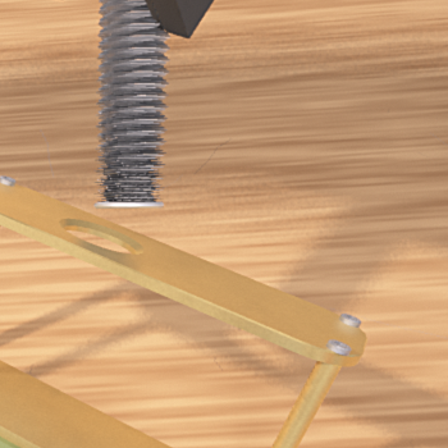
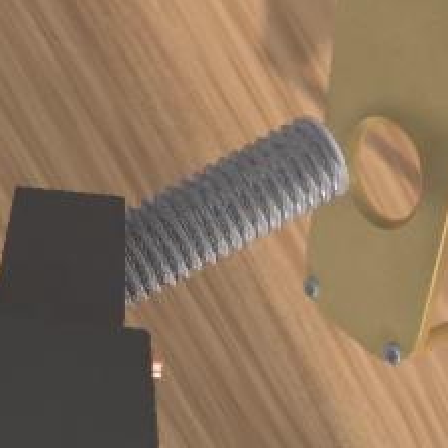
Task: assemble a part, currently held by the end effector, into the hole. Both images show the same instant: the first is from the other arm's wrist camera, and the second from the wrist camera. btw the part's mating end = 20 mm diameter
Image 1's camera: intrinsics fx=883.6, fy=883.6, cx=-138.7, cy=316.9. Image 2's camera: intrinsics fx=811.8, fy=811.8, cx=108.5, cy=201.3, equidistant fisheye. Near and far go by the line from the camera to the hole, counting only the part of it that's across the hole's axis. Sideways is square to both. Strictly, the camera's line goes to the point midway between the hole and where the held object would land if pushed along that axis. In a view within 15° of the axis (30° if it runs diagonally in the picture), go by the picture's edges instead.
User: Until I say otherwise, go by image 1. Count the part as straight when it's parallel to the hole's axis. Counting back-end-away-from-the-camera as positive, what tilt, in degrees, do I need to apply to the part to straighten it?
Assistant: -12 degrees
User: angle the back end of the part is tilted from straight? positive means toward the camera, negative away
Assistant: -12°
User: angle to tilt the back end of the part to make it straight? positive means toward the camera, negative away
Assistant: +12°
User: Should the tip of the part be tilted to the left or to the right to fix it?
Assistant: The tip should be tilted to the left.
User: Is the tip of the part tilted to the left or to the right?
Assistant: The tip is tilted to the right.
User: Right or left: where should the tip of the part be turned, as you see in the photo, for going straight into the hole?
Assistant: left
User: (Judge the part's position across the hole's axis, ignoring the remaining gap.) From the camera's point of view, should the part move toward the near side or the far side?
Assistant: Toward the near side.
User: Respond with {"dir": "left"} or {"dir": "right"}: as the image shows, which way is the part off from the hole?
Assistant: {"dir": "right"}
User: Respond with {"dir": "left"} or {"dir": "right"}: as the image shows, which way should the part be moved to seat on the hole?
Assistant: {"dir": "left"}
